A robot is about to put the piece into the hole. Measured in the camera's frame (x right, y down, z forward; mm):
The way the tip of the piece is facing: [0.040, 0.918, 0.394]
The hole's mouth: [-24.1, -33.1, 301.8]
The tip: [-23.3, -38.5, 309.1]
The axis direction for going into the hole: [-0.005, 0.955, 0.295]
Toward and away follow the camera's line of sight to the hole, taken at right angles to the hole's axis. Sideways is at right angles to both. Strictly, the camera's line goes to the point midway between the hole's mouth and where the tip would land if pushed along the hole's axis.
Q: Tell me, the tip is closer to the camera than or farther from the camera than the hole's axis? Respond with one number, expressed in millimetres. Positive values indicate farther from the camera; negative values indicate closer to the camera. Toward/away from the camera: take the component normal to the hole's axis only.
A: 8
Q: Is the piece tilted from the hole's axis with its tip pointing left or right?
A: right
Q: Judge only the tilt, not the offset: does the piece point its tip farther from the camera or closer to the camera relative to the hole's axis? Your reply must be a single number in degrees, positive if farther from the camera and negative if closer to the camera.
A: 6
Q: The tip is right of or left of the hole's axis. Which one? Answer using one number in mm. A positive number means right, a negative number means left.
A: 1
